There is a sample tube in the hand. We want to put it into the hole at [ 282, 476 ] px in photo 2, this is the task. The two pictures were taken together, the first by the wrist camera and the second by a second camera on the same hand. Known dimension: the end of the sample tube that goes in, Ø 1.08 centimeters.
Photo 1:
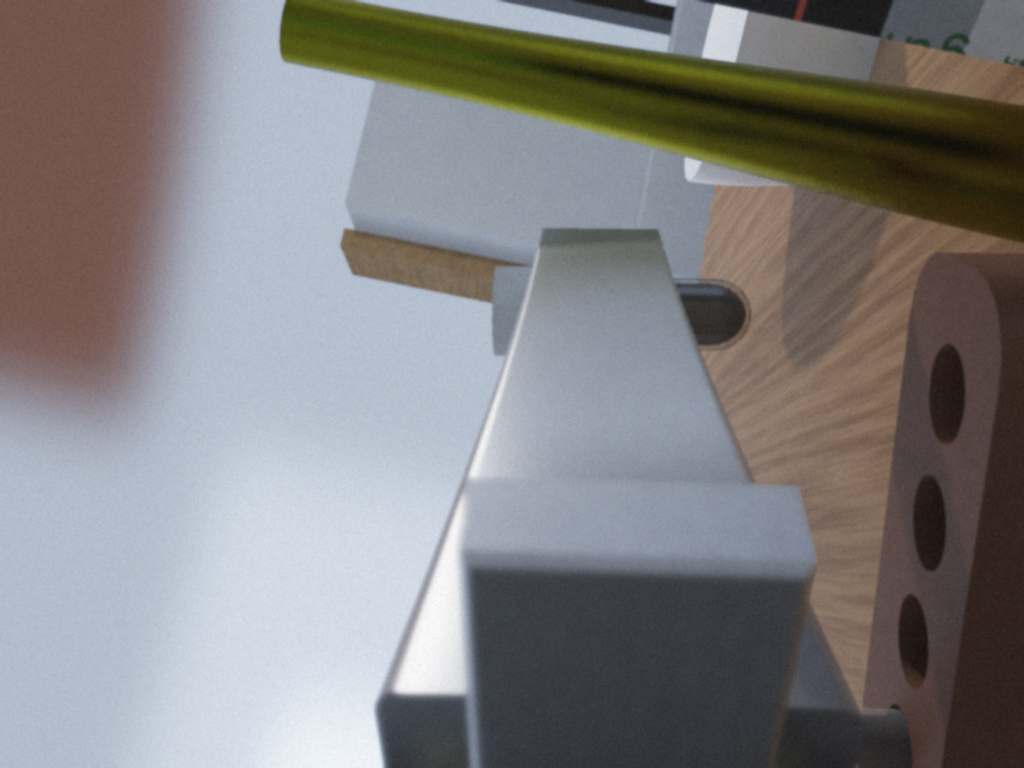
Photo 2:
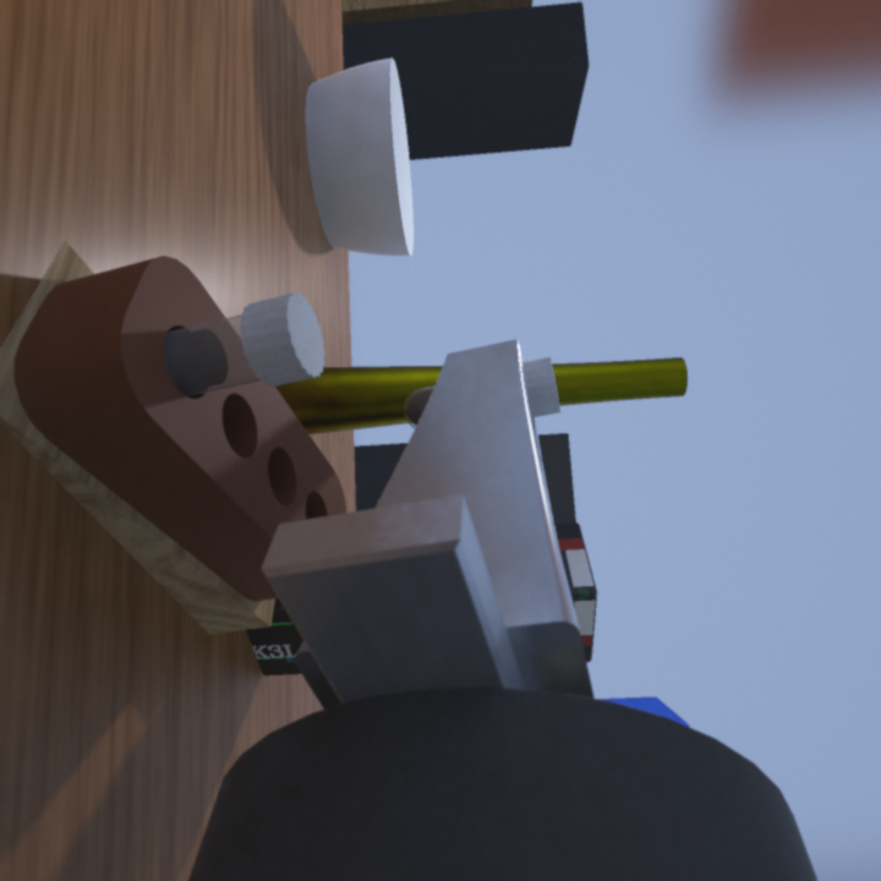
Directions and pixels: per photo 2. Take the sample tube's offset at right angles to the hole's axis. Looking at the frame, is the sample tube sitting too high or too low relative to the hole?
Too high
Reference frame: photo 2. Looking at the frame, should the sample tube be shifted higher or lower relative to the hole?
Lower
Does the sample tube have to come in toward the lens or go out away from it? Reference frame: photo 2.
in
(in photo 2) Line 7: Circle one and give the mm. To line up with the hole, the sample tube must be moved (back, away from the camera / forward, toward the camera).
Forward, toward the camera, 33.3 mm
